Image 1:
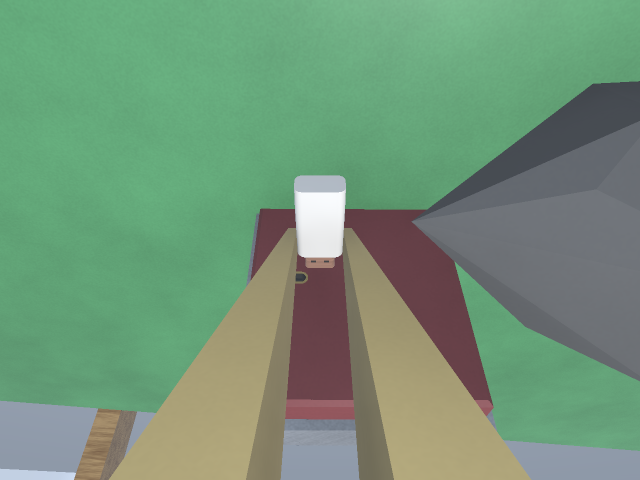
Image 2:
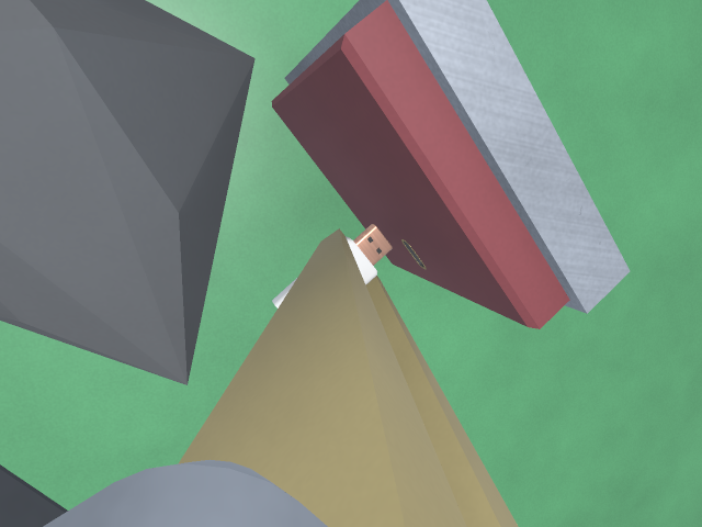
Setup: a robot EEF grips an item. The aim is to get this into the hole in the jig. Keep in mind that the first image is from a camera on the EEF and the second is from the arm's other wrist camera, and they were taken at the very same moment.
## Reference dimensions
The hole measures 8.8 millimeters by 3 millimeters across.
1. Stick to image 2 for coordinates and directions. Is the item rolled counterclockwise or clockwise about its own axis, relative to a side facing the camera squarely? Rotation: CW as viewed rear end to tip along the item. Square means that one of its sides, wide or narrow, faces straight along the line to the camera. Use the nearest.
Clockwise
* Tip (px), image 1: (320, 265)
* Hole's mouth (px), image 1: (290, 277)
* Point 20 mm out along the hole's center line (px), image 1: (287, 230)
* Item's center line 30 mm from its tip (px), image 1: (320, 185)
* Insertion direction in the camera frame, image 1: [-0.01, 0.67, 0.75]
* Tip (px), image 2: (382, 235)
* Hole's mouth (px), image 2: (413, 254)
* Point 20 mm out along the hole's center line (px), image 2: (354, 308)
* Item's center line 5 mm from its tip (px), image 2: (367, 249)
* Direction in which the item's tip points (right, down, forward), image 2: [0.74, -0.66, 0.12]
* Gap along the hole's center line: 3.0 mm
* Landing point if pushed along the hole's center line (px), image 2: (391, 227)
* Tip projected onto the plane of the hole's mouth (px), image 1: (319, 271)
